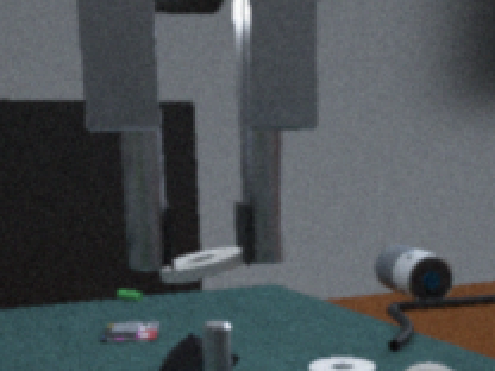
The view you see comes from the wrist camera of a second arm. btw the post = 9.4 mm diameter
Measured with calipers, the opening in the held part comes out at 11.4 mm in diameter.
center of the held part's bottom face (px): [203, 271]
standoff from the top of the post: 12.6 mm

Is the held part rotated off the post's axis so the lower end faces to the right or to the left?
right
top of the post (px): [216, 323]

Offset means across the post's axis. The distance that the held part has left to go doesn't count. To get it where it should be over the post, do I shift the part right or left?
right

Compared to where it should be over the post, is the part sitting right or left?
left
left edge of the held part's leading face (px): [162, 280]
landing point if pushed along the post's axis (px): [205, 305]

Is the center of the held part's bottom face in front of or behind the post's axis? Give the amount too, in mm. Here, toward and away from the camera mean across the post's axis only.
Hard to tell from this view: probably between 20.0 mm behind and 35.0 mm behind. A closer look or another angle would help.
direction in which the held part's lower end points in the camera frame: [0.21, 0.93, 0.30]
